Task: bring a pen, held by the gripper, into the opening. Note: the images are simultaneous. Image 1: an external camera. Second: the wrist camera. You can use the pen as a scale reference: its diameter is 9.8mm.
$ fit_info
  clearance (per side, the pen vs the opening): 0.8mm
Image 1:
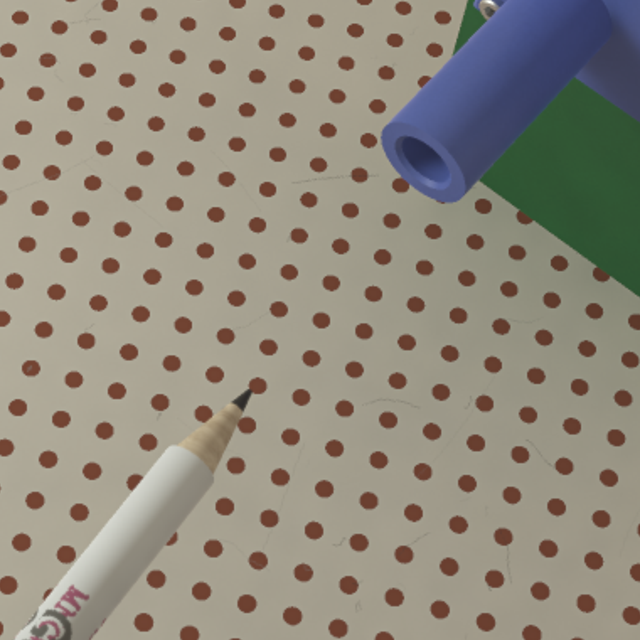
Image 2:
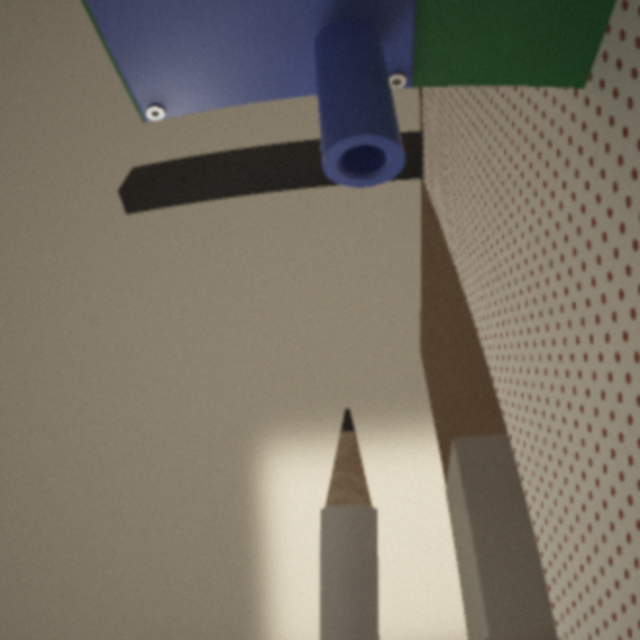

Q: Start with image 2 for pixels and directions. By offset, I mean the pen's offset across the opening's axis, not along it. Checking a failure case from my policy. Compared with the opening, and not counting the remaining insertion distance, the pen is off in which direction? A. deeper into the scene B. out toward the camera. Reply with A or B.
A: B
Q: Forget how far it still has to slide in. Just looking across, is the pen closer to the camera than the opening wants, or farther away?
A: closer
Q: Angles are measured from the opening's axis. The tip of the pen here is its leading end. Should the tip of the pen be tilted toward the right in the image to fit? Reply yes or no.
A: no
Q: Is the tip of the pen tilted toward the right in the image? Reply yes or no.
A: yes
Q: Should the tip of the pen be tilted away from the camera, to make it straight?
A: No
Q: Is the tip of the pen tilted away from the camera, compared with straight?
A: Yes
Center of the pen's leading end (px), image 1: [250, 390]
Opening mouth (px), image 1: [422, 162]
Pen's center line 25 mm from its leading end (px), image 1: [166, 496]
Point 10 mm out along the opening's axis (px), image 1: [390, 197]
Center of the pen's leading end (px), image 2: [347, 409]
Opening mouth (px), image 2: [363, 162]
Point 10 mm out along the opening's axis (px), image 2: [368, 195]
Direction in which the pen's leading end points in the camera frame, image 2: [0.00, -0.92, 0.40]
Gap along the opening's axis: 61 mm
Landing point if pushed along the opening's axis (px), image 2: [326, 144]
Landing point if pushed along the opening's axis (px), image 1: [462, 164]
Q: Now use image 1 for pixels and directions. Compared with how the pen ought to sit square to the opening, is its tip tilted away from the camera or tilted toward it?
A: Away from the camera
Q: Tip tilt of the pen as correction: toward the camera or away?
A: As correction, the tip should be tilted 4° toward the camera.
